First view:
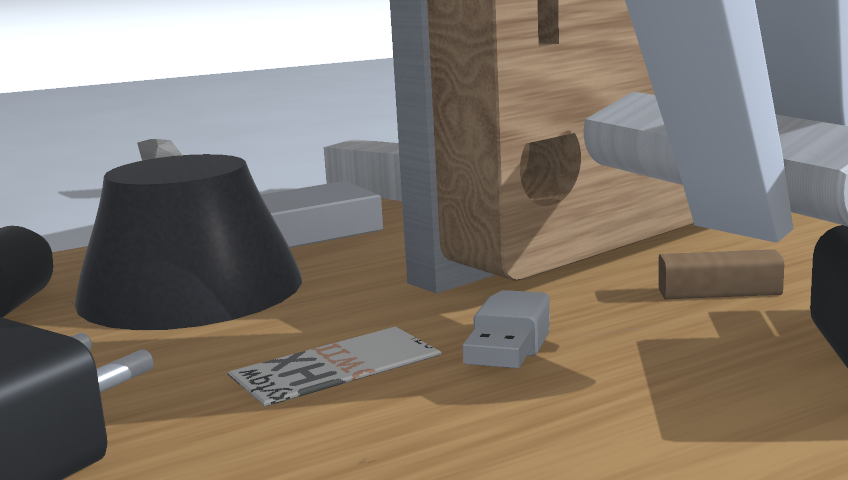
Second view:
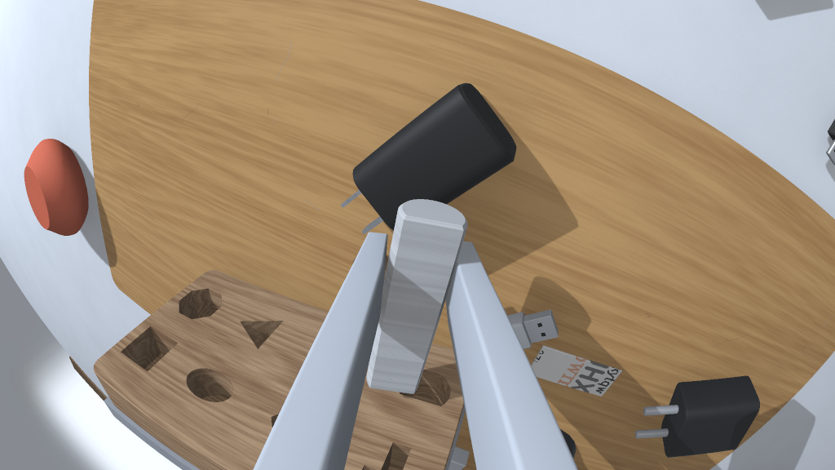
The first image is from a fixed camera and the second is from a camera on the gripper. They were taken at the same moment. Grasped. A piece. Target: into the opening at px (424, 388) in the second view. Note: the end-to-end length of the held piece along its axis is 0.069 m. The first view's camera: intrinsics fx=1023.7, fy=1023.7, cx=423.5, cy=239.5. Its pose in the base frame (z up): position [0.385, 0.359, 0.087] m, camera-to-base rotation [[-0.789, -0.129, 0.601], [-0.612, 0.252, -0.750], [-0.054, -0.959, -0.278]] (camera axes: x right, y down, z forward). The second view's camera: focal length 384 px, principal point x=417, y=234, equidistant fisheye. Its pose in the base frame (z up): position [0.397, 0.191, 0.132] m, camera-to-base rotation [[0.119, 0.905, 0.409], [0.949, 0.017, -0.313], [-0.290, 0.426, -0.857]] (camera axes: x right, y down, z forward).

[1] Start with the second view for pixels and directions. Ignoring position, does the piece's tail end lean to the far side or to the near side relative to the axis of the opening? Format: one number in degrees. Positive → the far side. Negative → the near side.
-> 0.8
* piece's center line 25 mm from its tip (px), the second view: x=404, y=333
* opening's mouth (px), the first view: x=551, y=163
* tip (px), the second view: x=392, y=381

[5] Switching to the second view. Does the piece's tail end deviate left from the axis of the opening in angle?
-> no

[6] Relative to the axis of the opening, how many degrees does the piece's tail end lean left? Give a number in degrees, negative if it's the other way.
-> -5.0
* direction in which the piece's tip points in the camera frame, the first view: [-0.55, -0.23, 0.80]

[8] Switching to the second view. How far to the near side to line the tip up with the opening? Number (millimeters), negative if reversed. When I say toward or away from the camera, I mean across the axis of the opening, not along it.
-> -6.2

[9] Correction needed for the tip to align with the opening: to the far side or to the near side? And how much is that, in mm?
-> 6.2 mm to the far side
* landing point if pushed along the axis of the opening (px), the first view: x=583, y=121
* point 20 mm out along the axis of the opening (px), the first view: x=614, y=175
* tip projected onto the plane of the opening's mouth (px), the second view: x=390, y=395
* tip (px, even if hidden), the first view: x=611, y=125
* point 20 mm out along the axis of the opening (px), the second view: x=431, y=354

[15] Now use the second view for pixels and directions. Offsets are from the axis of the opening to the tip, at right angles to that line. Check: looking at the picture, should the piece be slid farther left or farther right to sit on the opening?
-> Farther right

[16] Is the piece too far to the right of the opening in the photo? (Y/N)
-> N
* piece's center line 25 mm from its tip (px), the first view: x=690, y=141

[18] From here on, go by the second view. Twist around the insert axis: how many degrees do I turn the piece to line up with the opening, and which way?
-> 17.0°, clockwise

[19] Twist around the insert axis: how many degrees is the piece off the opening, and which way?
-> 17.0°, counterclockwise
